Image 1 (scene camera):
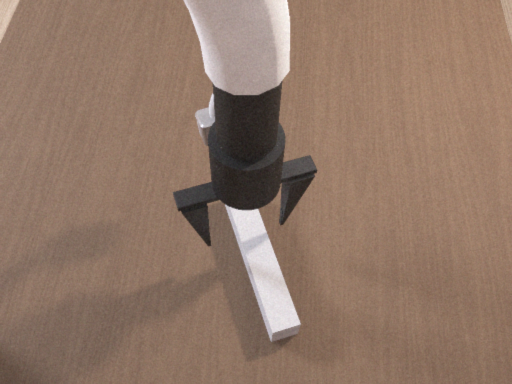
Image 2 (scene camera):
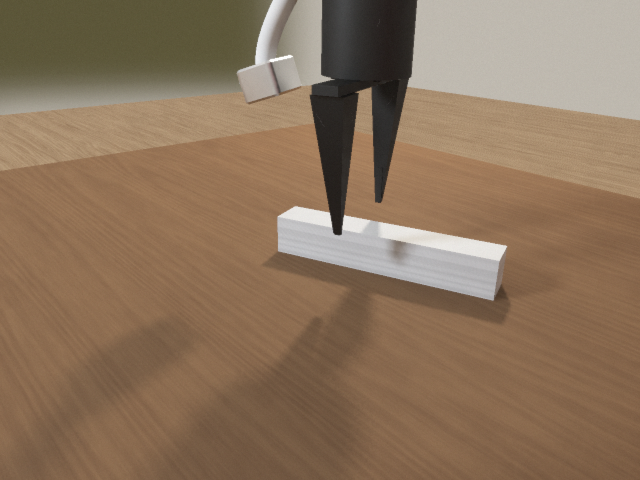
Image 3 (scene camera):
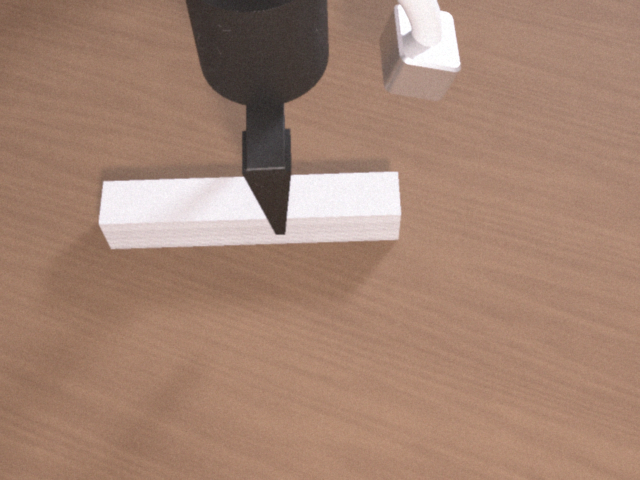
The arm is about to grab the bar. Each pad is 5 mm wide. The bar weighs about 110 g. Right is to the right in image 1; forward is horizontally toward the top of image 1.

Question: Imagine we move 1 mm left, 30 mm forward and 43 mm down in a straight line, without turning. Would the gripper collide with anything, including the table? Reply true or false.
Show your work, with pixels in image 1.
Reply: Path of the gripper's tip: (245, 233) to (244, 227)
Height above the table: 38 mm to -5 mm
After 47 mm, a finger hits the table at (275, 216).
Answer: true
